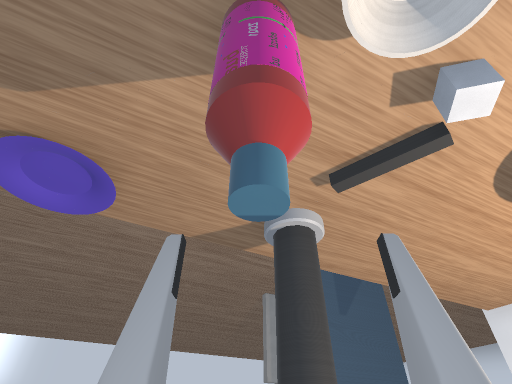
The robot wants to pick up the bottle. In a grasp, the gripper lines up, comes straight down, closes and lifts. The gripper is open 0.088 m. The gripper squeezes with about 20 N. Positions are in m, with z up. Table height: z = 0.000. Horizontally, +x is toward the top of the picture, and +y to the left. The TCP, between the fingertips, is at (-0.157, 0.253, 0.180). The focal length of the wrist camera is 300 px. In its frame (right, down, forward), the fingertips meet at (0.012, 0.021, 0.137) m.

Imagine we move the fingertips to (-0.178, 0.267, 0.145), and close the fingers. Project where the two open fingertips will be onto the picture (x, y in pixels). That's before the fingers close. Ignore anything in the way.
(177, 203) and (328, 202)

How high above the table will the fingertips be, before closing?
0.145 m

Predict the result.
The fingers miss it, and close on air.

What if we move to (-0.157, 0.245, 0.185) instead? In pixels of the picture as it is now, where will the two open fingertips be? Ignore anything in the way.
(201, 245) and (398, 244)

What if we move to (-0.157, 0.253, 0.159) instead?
(191, 201) and (367, 199)

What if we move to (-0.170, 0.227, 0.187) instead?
(244, 263) and (429, 262)

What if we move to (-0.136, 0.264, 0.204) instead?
(134, 264) and (385, 263)
